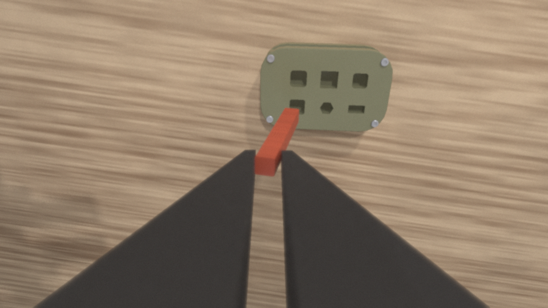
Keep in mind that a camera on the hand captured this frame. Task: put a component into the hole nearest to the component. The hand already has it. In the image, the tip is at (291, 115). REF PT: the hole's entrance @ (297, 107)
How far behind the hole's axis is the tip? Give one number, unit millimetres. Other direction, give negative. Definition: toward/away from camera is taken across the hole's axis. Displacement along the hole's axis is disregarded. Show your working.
Tip at (291, 115), hole at (297, 107)
Gap along the axis ≈ 20.2 mm
Pushed straight in, it lands at (292, 103)
Its miss has a component of 3.6 px toward the viewer
Scale that way ≈ 1.76 px/mm
Offset = 3.6 / 1.76 = 2.0 mm
=> -2.0
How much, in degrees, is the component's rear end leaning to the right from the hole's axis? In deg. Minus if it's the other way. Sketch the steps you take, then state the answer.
Tip at (291, 115)
50 mm back along its center line: (267, 161)
If it were straight, that would be at (288, 160)
The difference has a component of 21.5 px to the left
At about 2.75 px/mm, that's 21.5 / 2.75 = 7.8 mm
Its rear end leans asin(7.8 / 50) = 9° that way, so its tip points to the right
=> -9
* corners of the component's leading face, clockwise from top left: (284, 107), (299, 109), (298, 123), (283, 121)
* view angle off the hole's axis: 18°
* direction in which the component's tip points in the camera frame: [0.22, -0.44, 0.87]
